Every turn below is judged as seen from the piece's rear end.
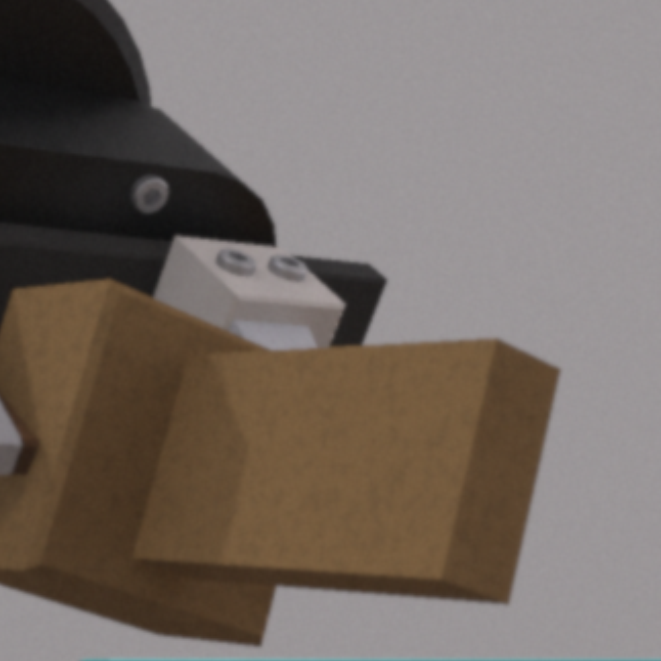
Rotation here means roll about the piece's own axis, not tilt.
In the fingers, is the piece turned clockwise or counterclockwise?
Counterclockwise
